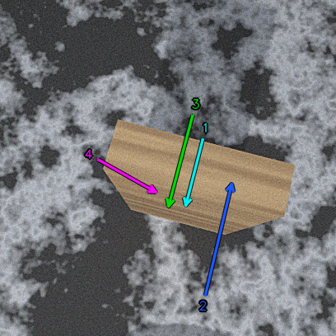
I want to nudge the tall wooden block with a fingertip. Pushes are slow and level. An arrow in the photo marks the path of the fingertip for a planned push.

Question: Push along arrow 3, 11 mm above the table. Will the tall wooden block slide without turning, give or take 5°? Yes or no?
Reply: No
